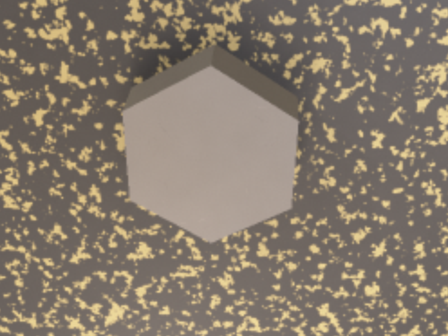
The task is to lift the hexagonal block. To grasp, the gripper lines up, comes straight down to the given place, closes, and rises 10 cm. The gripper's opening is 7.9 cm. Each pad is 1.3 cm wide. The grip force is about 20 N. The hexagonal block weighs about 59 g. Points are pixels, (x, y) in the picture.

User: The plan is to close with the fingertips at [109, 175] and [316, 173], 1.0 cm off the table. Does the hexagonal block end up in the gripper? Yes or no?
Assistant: Yes
